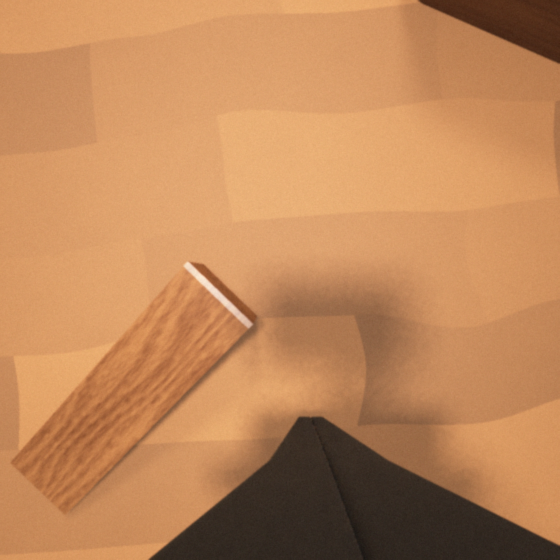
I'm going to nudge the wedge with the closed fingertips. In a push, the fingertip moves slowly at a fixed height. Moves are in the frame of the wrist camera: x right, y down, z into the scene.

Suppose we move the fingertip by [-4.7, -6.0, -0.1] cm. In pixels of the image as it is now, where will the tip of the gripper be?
[174, 259]

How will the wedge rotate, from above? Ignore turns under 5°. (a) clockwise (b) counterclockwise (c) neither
b
